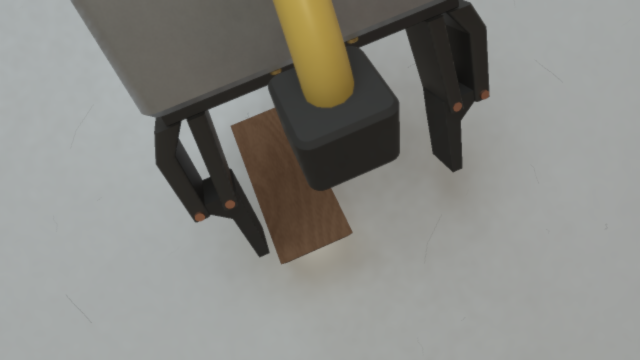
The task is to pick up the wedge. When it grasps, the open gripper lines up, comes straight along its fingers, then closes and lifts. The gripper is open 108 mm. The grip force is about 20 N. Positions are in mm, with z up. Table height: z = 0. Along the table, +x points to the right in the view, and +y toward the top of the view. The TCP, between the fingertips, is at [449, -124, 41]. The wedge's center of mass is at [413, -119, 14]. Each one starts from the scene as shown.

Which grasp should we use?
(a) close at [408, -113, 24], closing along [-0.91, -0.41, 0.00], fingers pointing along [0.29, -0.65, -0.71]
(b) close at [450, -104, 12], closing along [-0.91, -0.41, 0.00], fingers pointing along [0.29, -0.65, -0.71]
(a)
